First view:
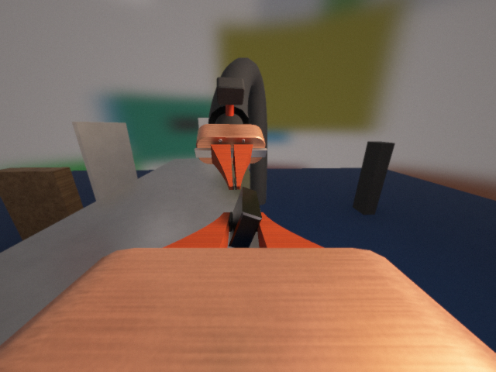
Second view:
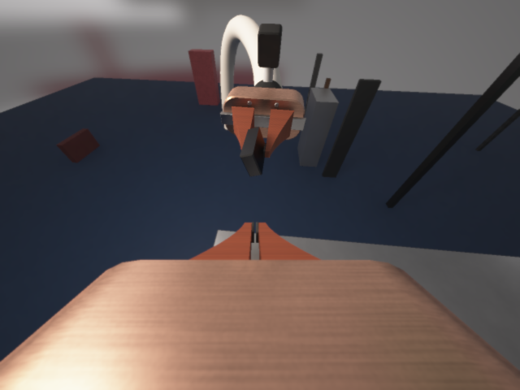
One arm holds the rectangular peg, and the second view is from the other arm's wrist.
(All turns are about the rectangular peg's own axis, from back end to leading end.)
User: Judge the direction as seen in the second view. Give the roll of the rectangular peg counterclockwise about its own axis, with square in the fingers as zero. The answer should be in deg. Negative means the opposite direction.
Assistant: 20

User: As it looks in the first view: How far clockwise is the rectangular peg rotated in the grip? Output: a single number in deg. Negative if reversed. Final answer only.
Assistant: 20
